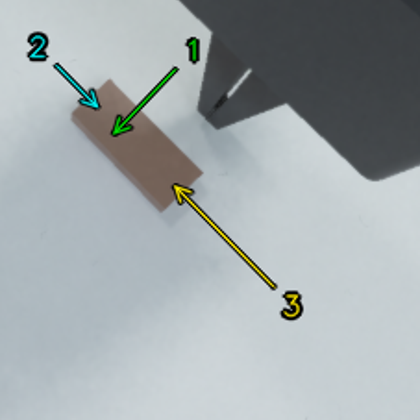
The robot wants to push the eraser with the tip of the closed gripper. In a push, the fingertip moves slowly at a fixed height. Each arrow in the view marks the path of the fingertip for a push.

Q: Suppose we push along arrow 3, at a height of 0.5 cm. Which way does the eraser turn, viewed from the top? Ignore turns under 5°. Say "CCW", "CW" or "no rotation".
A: no rotation
